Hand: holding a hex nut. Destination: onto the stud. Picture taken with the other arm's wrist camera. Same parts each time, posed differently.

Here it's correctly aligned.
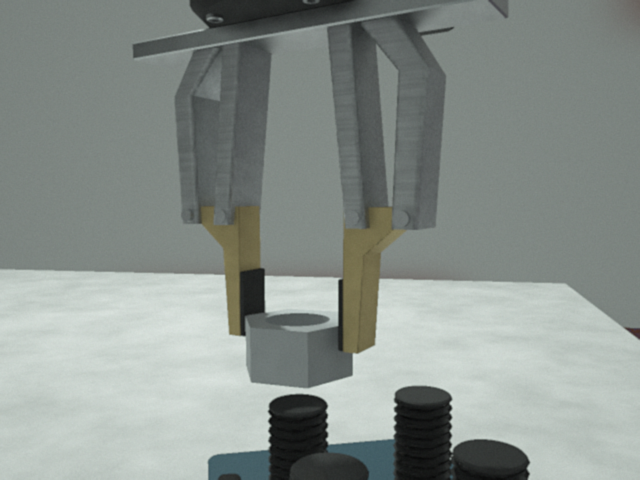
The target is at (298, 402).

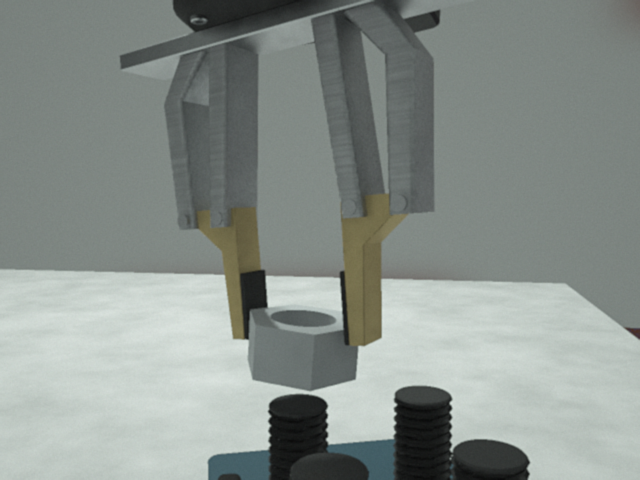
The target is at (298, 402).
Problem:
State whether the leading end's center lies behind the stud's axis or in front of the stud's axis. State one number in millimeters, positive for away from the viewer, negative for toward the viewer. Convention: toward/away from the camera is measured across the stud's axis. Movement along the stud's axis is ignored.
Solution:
-3.3
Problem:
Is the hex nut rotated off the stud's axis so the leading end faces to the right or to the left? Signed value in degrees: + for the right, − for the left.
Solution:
-4
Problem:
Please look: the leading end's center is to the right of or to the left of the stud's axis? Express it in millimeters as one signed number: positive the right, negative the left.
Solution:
0.7
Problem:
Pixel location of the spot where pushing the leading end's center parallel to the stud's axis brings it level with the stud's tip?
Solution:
(300, 406)

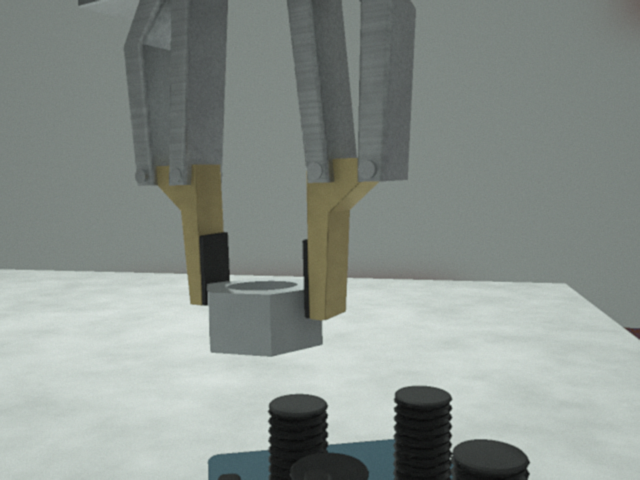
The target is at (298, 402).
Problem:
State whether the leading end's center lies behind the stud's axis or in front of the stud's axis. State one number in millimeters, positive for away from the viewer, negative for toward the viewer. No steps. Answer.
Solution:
-13.6
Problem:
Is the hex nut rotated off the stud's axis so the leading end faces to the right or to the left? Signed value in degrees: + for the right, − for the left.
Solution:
1
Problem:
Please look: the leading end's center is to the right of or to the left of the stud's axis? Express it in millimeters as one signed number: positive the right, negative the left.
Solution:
-10.4
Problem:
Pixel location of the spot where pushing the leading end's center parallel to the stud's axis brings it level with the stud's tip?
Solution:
(265, 419)

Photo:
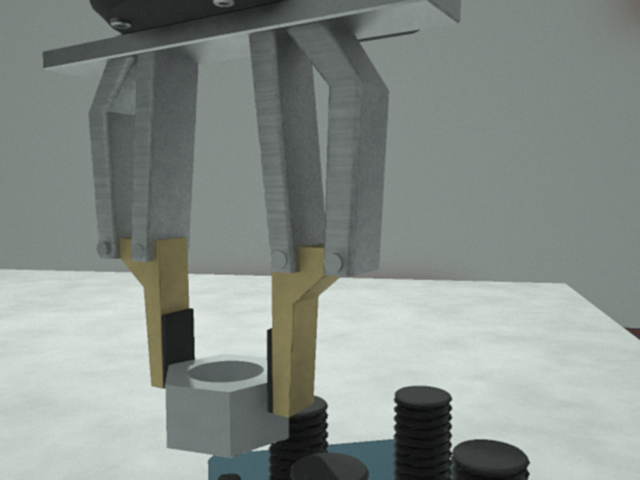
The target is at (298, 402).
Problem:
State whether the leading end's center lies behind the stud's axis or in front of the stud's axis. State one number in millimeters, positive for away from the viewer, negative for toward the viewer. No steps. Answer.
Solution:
-24.7
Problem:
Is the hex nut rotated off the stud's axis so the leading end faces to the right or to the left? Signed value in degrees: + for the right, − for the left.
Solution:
0
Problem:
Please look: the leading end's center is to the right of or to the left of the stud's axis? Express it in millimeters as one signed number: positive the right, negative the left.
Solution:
-21.4
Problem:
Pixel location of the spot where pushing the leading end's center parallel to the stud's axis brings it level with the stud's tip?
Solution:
(227, 435)

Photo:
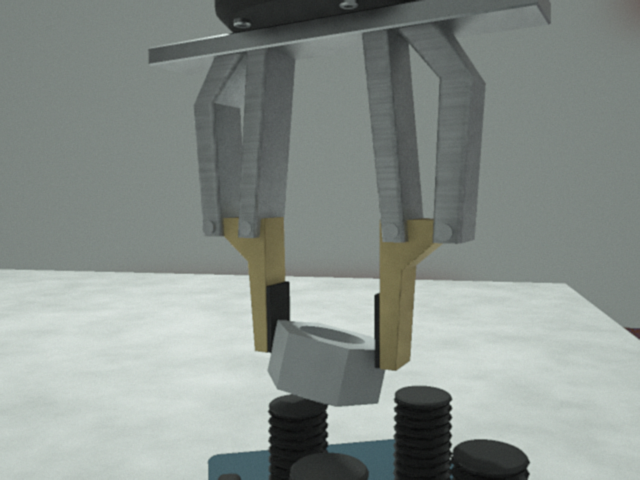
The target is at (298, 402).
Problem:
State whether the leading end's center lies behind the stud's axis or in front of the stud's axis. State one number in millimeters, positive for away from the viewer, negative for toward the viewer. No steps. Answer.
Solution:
-7.3
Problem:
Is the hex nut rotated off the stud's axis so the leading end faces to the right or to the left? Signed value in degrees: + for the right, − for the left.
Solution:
-12
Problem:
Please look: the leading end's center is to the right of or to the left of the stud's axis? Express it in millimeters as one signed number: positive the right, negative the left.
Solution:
7.4
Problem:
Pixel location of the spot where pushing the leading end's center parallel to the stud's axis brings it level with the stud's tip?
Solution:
(321, 410)

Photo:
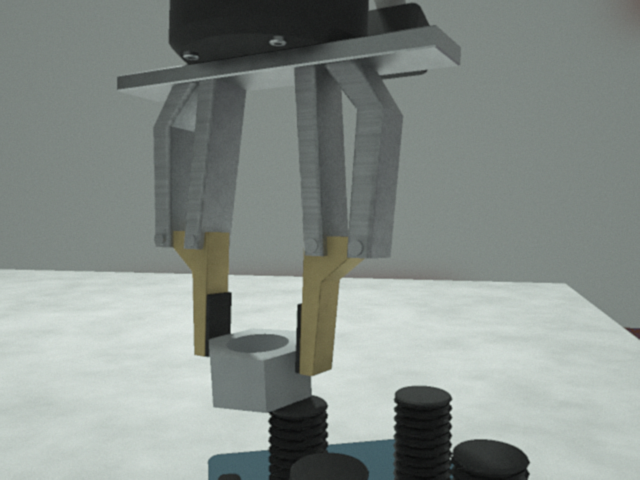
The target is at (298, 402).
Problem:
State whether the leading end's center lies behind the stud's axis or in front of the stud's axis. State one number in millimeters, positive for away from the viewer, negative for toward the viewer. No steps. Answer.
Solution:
8.3
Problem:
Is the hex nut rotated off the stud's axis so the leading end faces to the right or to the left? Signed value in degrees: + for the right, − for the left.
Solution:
2
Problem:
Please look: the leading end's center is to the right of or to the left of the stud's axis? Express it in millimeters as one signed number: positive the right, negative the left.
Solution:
-12.4
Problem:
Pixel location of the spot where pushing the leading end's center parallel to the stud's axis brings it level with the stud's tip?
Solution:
(260, 395)

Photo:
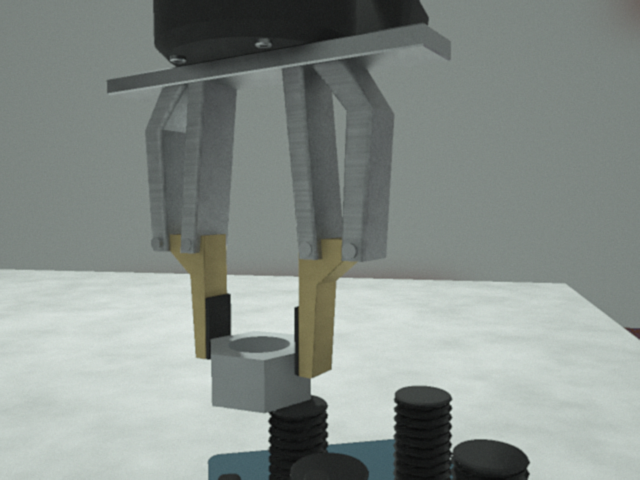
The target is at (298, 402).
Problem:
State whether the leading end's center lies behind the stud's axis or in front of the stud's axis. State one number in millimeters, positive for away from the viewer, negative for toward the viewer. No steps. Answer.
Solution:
8.9
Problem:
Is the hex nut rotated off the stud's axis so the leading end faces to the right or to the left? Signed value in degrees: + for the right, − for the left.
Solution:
0
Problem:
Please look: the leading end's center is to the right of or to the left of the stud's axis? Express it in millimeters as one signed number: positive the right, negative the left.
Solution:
-12.7
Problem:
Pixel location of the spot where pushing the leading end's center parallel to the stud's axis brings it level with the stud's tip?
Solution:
(259, 394)

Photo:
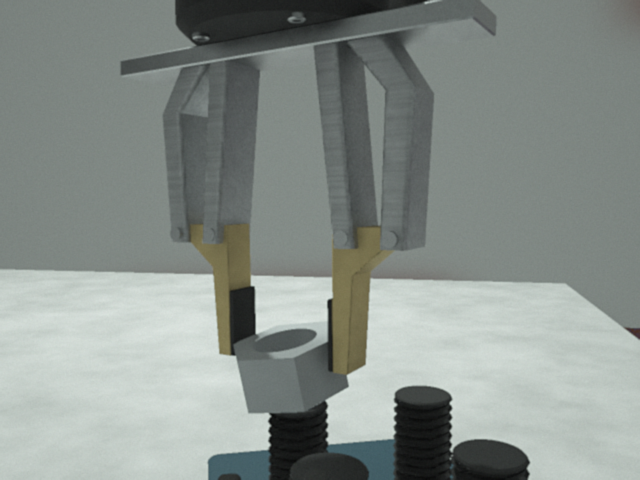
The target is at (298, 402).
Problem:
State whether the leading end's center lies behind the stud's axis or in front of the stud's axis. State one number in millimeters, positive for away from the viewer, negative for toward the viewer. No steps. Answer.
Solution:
-1.4
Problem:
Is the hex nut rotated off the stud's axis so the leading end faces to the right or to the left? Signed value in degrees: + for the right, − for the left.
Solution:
11
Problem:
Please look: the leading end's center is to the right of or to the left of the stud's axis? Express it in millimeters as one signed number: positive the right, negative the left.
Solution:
-1.0
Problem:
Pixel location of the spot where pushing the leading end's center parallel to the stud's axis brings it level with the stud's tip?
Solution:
(294, 404)
